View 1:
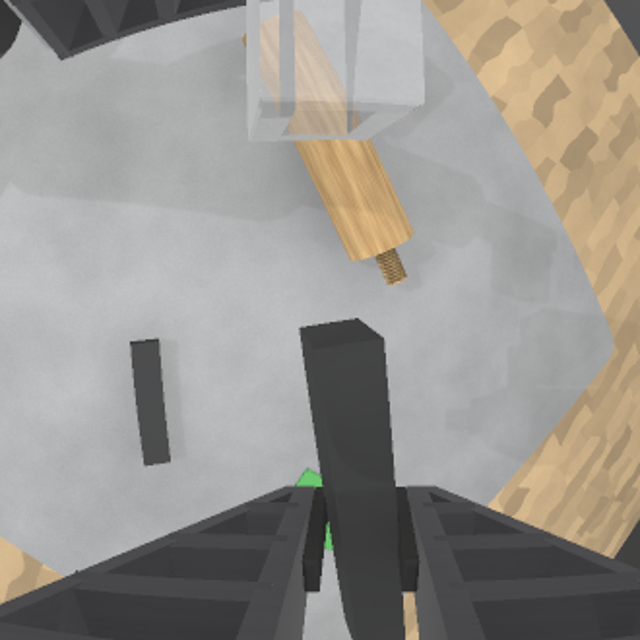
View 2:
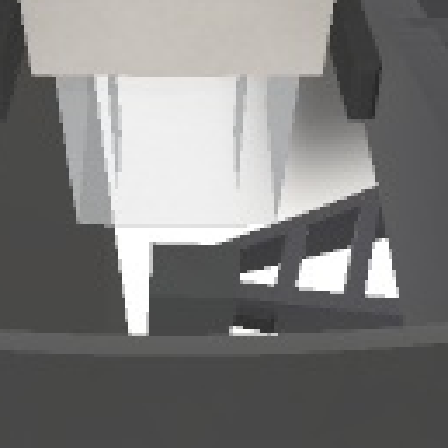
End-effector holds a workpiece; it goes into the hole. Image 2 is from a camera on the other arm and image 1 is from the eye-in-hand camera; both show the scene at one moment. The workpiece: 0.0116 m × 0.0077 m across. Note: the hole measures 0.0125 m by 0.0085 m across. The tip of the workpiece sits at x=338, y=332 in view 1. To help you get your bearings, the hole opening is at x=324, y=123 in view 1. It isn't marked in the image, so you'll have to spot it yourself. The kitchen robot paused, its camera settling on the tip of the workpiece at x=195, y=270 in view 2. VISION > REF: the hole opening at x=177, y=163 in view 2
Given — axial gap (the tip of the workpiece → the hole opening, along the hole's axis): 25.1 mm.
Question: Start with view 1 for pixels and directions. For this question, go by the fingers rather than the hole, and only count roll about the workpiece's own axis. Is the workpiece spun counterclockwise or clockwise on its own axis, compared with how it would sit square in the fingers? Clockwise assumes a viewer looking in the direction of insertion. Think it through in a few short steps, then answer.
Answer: Across its leading end, its midline runs from x=305, y=337 to x=369, y=327
Square in the fingers, that would run from x=305, y=335 to x=371, y=329
So it's rolled about 15° clockwise
Answer: Clockwise
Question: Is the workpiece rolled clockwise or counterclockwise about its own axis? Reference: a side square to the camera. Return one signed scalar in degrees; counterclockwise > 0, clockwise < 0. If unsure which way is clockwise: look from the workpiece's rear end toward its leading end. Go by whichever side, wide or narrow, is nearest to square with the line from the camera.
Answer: -11
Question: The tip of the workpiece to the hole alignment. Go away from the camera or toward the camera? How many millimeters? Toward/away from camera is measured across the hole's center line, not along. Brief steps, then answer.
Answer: View 1: leading end at x=338, y=332, hole at x=324, y=123
View 2: leading end at x=195, y=270, hole at x=177, y=163
Let g be the gap along the axis, d the offset away from view 1's camera, and s the offset to the right in view 1
s ≈ 0.6 mm
In view 1 it looks 23.9 mm out along the axis: 0.97 g + 0.23 d = 23.9
In view 2 it looks 2.4 mm across the axis (right is positive): -0.98 d + 0.21 s = 2.4
Solving: g = 25.2 mm, d = -2.3 mm
Answer: Away, 2.3 mm
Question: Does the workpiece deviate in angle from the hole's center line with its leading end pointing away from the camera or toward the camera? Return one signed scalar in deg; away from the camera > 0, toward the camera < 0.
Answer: -3
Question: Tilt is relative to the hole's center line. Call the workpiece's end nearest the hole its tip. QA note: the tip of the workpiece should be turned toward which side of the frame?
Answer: Right
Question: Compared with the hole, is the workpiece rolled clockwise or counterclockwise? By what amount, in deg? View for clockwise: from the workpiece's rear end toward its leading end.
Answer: Counterclockwise, 1 deg
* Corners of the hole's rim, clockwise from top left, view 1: x=295, y=110, x=376, y=111, x=347, y=134, x=281, y=135
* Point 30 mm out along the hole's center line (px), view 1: x=334, y=367
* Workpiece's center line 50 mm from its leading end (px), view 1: x=373, y=631
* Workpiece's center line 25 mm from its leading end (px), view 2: x=185, y=333
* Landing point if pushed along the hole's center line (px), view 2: x=199, y=161
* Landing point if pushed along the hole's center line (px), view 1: x=330, y=118
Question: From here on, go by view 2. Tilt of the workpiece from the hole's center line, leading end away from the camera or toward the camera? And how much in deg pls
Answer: Toward, 4 deg
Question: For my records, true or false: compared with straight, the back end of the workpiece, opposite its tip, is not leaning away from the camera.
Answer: False
